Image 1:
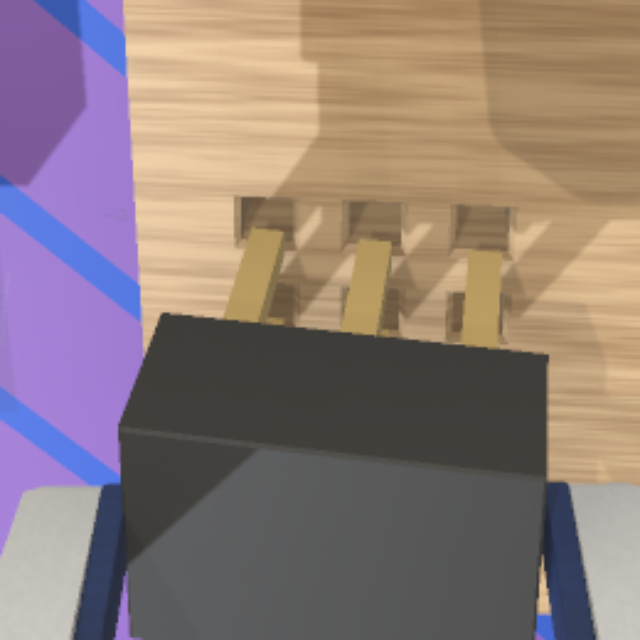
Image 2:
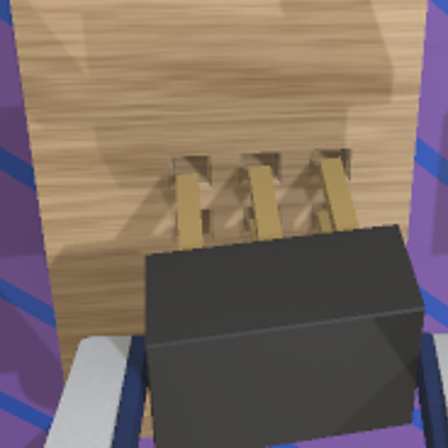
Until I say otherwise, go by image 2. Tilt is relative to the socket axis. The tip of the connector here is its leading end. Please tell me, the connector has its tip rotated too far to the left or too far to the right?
Too far to the left.
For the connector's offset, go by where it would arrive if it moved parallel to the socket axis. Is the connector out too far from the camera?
No
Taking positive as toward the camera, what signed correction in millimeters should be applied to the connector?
-1.5 mm
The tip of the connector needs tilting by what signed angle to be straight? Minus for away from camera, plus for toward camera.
-2°
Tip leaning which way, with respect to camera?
Toward the camera.
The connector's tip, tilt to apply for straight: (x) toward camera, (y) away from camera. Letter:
y
